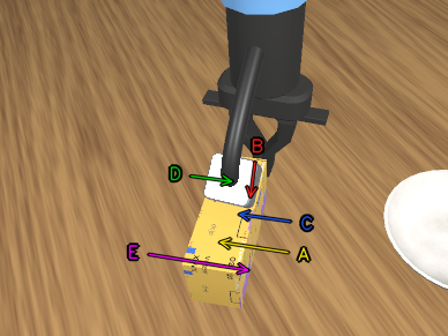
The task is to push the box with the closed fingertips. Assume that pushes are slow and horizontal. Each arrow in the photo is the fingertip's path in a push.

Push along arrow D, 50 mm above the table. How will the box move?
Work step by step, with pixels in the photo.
The push goes from [190, 176] to [231, 181].
In the photo, it goes mostly right.
The center of mass is at [230, 227]. Projected to the push's height, it's at [228, 212].
The push's line passes above the center of mass.
Pushing right, above the center of mass, turns it clockwise.
Answer: It slides, and turns clockwise by about 20° (seen from above).
